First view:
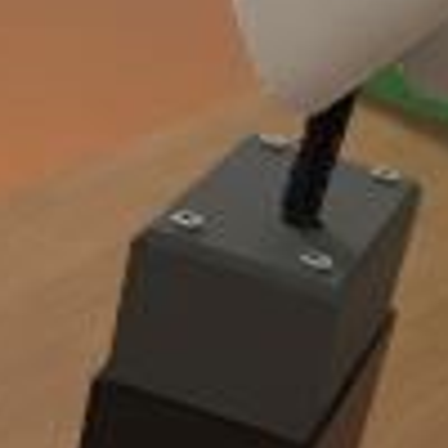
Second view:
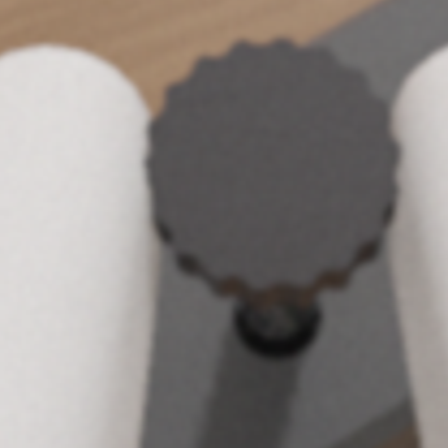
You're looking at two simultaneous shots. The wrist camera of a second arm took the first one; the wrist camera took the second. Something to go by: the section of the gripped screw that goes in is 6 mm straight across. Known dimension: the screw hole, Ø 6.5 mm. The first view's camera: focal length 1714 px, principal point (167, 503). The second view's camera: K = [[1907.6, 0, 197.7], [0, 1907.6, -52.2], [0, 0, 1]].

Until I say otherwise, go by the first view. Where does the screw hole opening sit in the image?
(302, 221)
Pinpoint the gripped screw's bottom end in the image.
(298, 210)
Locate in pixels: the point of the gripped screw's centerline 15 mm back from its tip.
(331, 109)
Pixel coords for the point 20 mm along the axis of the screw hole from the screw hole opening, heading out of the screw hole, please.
(337, 80)
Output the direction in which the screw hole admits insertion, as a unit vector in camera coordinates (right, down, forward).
[-0.19, 0.84, 0.50]
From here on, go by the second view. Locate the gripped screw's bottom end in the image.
(276, 294)
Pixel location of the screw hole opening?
(277, 316)
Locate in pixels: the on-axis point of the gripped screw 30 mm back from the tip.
(272, 178)
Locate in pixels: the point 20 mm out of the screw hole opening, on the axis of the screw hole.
(274, 219)
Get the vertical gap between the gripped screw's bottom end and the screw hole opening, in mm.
1.1 mm
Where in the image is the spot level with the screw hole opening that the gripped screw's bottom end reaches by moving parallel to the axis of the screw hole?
(276, 299)
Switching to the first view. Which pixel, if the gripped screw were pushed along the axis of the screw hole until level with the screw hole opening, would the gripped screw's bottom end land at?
(296, 217)
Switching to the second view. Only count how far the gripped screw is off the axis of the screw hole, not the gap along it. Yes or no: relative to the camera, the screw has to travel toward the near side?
Yes
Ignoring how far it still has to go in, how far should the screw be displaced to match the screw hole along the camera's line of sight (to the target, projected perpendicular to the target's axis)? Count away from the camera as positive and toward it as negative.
-1.2 mm
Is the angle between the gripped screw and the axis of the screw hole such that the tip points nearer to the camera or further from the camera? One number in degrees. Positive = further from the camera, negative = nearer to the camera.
5
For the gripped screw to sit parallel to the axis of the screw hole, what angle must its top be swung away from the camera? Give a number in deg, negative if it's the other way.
5
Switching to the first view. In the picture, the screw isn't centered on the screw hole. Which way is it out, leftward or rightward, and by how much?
Leftward, 1.0 mm
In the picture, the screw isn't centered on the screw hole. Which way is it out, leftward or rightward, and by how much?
Leftward, 1.0 mm
